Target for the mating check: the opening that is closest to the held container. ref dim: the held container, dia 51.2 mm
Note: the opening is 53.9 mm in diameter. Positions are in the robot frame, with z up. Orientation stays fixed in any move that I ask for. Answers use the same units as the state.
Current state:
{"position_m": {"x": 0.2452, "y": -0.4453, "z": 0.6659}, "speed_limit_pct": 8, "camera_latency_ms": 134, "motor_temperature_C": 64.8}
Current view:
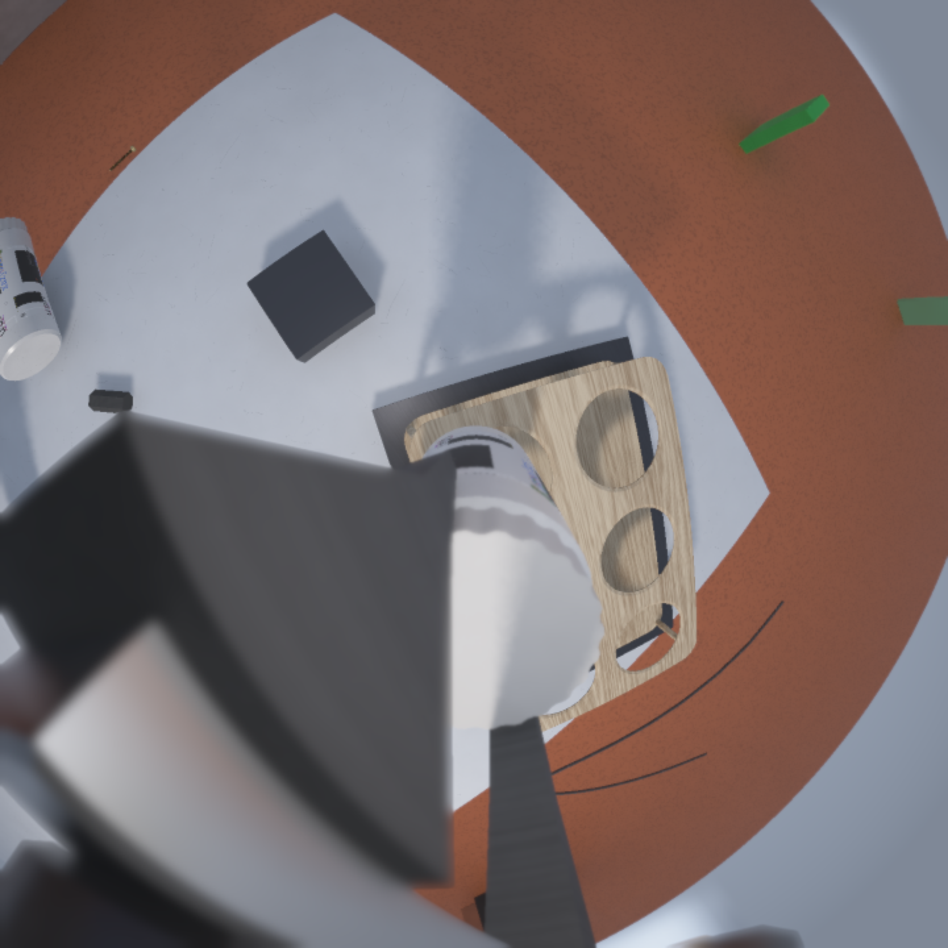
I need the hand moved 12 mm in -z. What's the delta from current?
{"x": 0.0000, "y": 0.0000, "z": -0.0120}
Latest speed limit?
8%
